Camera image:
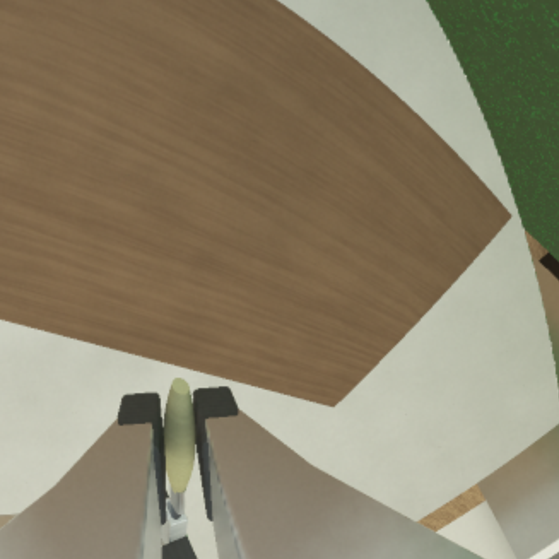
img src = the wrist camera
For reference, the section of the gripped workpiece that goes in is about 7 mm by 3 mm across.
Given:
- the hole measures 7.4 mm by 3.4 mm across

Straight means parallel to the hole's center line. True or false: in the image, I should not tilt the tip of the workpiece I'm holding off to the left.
False
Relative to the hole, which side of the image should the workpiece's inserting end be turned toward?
Left
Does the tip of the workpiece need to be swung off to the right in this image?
No.
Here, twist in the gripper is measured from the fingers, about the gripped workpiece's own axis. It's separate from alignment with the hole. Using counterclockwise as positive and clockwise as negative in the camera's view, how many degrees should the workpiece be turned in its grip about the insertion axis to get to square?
-23°
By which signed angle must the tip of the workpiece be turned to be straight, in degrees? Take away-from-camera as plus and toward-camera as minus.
-3°
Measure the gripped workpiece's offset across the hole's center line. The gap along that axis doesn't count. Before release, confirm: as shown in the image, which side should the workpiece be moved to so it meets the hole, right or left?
Left
